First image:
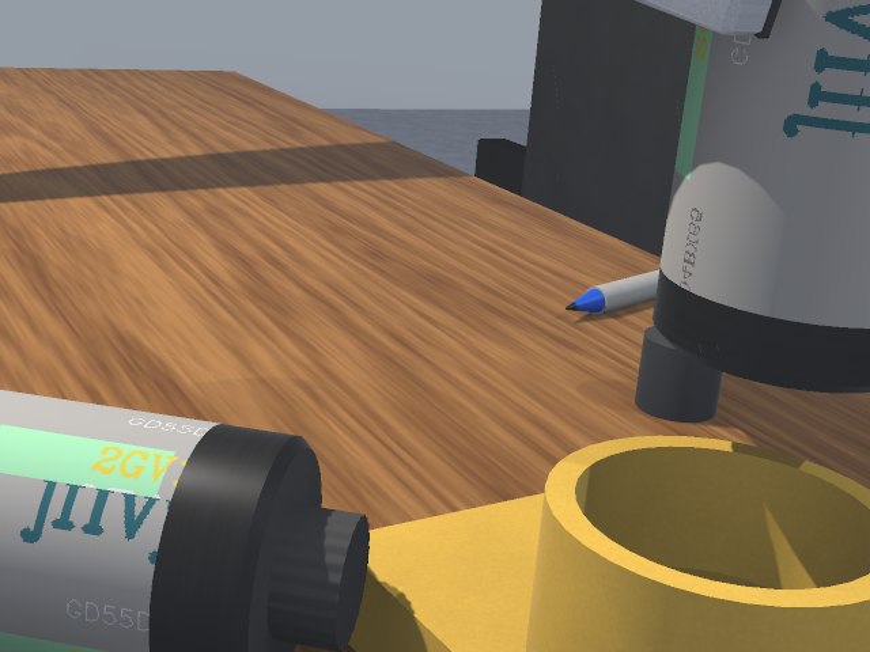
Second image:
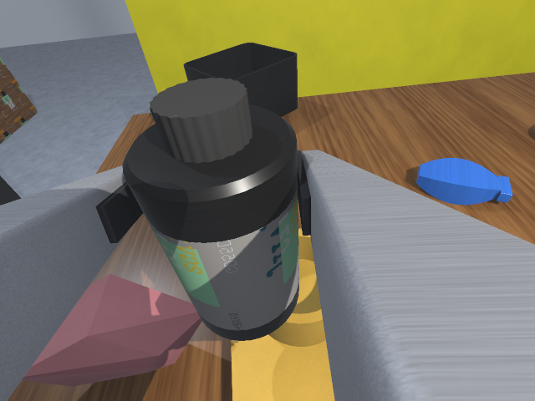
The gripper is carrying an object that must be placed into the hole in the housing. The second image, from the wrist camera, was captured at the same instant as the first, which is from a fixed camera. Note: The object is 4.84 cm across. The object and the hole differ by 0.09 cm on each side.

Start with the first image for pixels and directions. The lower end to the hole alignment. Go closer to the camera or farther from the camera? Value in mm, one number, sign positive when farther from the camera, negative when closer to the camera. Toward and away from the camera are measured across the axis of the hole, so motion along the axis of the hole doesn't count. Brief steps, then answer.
The first image: lower end at [785, 346], hole at [728, 509]
The second image: lower end at [247, 289], hole at [298, 270]
Let g be the gap along the axis, d the offset away from the first image's camera, and s the offset to the right in the first image
s ≈ 4.5 mm
In the first image it looks 30.8 mm out along the axis: 0.91 g + 0.42 d = 30.8
In the second image it looks -8.6 mm out along the axis: 0.54 g - 0.66 d + 0.53 s = -8.6
Solving: g = 19.0 mm, d = 32.2 mm
Answer: -32.2
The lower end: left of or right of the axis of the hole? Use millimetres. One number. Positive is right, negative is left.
+4.5
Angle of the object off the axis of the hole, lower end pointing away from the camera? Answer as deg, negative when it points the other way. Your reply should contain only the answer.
+1
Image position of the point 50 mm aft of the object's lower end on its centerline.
[837, 67]
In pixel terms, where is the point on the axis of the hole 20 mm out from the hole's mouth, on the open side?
[748, 395]
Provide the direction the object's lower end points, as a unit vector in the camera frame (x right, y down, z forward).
[-0.09, 0.94, 0.32]
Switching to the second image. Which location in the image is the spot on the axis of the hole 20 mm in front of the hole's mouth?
[297, 249]
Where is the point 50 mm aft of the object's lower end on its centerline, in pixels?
[228, 214]
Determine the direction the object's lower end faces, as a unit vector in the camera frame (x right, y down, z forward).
[0.08, 0.73, 0.67]
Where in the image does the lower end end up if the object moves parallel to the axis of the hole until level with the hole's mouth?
[252, 307]
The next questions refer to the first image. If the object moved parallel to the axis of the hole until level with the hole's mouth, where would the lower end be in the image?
[767, 443]
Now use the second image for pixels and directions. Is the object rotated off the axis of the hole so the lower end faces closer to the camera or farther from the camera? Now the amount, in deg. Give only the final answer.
closer, 1°
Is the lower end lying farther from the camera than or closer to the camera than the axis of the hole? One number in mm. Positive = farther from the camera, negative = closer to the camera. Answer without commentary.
-18.6
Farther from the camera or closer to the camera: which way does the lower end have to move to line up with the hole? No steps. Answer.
farther
